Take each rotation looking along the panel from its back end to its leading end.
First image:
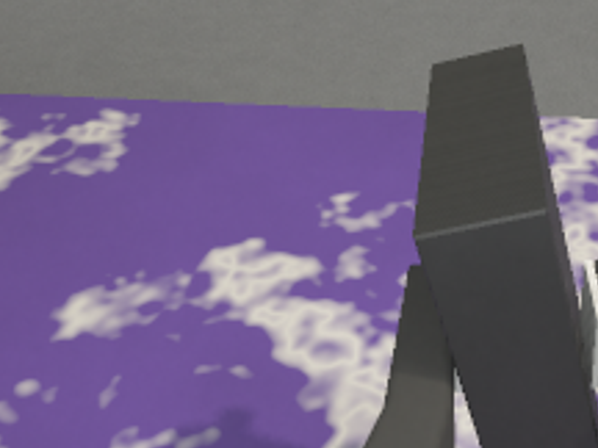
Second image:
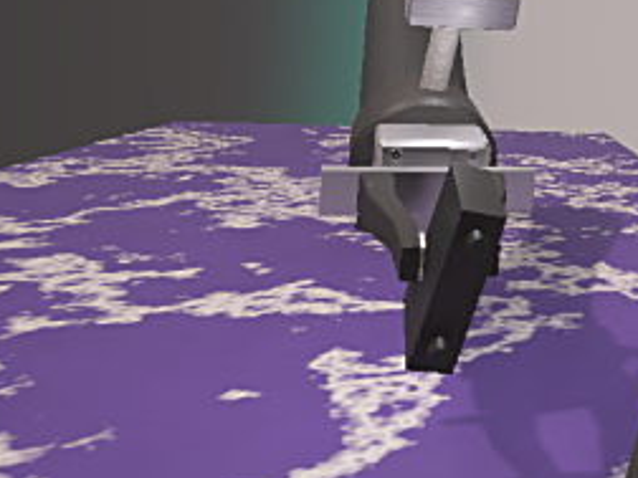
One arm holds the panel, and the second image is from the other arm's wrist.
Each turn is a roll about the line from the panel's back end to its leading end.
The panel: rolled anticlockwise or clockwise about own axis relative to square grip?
Anticlockwise
